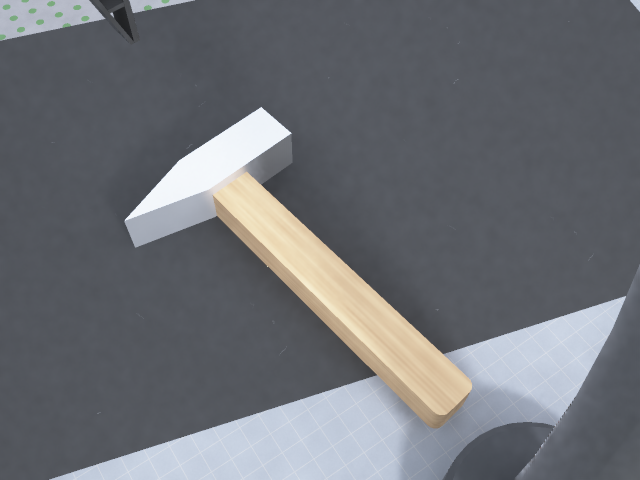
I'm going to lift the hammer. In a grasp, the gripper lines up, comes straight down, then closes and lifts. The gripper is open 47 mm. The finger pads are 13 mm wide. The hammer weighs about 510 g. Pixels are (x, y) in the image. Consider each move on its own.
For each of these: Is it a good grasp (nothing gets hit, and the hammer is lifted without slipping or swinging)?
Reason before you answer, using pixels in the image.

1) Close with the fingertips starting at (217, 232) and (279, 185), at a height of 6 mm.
Way in: clear.
The fingers overlap it by 15 mm from their tips.
Width at the pads: 23 mm
Once gripped, the pads press on it head-on.
Weight: about 510 g
Center of mass: (231, 183), 16 mm horizontally from the middle of where it's gripped
The pads can hold that.
Answer: Yes.

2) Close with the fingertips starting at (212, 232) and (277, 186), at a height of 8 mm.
Way in: clear.
The fingers overlap it by 12 mm from their tips.
Width at the pads: 23 mm
Once gripped, the pads press on it head-on.
Weight: about 510 g
Center of mass: (231, 183), 17 mm horizontally from the middle of where it's gripped
The pads can hold that.
Answer: Yes.
